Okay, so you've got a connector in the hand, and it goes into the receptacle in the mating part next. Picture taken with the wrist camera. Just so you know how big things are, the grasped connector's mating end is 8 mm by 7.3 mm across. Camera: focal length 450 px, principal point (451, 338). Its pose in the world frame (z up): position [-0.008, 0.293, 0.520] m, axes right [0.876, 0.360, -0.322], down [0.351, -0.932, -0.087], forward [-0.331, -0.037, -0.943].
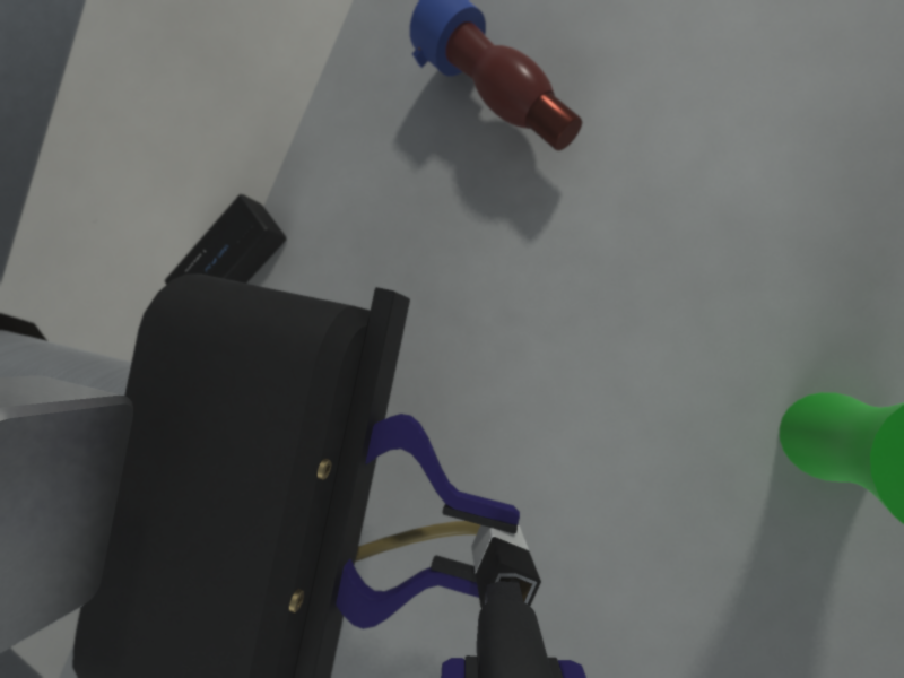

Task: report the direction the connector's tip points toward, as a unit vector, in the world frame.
[-0.30, -0.05, -0.95]

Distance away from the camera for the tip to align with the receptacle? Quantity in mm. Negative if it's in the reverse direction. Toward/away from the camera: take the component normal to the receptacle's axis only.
3.1

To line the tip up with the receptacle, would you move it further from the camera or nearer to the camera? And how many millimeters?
further, 3.1 mm

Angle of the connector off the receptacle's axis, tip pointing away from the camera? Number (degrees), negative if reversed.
5

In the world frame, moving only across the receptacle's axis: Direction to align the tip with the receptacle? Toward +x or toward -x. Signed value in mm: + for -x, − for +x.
-3.5

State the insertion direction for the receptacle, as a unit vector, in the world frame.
[-0.38, 0.00, -0.93]

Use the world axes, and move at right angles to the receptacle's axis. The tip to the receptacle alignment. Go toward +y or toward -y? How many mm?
-y, 1.2 mm

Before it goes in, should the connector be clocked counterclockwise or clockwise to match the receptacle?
clockwise

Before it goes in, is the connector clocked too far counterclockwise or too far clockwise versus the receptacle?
counterclockwise

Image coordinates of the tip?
(501, 598)

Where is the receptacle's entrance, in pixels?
(510, 593)

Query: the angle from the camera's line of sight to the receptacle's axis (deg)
34°

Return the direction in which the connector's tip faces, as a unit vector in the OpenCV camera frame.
[0.03, 0.02, 1.00]

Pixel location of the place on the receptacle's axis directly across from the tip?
(514, 608)

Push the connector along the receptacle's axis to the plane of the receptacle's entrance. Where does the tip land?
(498, 584)
